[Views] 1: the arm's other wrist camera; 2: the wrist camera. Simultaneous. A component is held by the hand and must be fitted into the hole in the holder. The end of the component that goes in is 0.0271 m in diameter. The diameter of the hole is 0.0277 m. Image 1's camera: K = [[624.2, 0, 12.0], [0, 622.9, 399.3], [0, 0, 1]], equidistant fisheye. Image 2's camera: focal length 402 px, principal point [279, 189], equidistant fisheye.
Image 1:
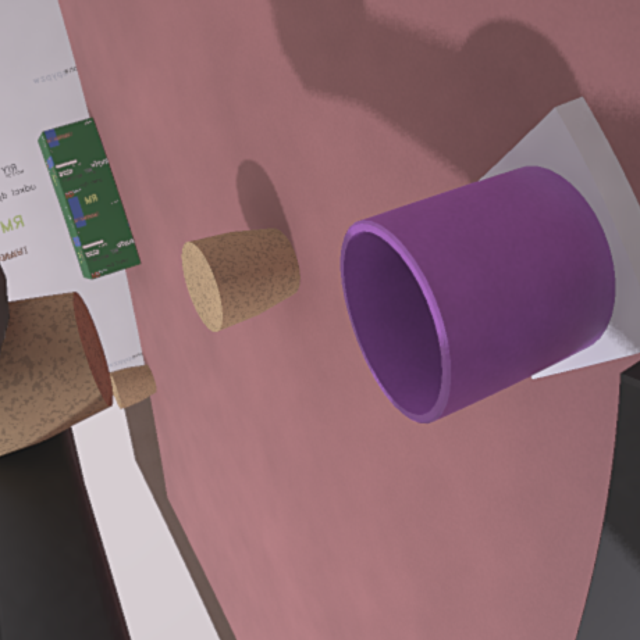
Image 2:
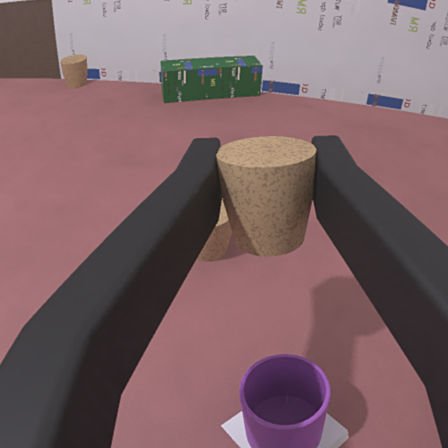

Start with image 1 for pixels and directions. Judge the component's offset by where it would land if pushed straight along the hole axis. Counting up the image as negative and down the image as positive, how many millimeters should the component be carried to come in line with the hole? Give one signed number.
+12.5 mm
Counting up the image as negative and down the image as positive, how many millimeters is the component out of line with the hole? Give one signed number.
-12.5 mm
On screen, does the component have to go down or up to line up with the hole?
Down
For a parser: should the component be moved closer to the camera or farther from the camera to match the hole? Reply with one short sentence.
It should be moved closer to the camera.
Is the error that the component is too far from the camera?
Yes
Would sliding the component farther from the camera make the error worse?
Yes
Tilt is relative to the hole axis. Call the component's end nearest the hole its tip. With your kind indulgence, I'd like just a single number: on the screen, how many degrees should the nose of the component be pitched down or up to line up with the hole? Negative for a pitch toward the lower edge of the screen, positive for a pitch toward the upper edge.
+3.3°
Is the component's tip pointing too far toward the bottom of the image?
Yes
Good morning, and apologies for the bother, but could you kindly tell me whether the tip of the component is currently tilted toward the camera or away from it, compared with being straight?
Toward
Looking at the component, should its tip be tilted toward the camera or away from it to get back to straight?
away
